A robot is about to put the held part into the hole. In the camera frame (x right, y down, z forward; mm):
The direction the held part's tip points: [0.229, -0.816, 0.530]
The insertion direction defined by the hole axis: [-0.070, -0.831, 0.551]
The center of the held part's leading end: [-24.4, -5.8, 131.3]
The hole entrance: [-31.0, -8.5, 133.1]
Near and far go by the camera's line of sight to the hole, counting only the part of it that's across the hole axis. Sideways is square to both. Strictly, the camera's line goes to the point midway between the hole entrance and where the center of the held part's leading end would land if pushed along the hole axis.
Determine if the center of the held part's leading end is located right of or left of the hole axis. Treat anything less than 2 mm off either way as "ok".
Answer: Right
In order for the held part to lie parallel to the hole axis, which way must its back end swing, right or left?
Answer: Right
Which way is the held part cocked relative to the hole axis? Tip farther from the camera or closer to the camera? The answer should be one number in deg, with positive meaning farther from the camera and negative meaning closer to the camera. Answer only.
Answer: -4
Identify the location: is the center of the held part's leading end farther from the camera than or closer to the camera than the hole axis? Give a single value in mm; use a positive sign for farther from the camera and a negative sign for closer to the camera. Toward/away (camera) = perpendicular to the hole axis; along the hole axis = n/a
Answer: -1.3
